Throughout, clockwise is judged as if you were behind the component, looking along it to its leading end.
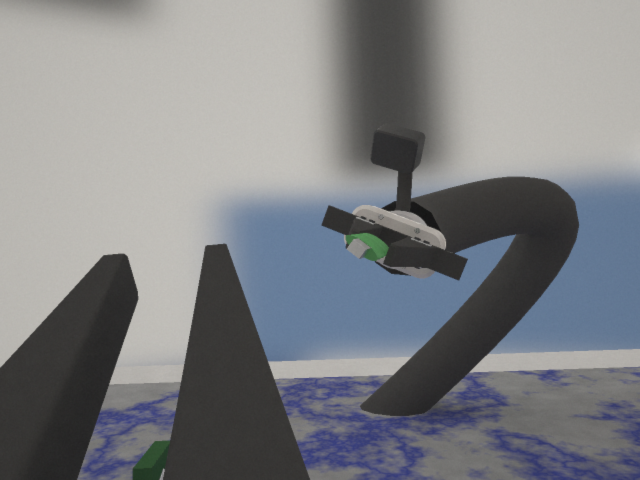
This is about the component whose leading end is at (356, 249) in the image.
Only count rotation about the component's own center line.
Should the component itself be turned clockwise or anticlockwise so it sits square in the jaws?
Clockwise

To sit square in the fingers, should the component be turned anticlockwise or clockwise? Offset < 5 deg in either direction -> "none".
Clockwise
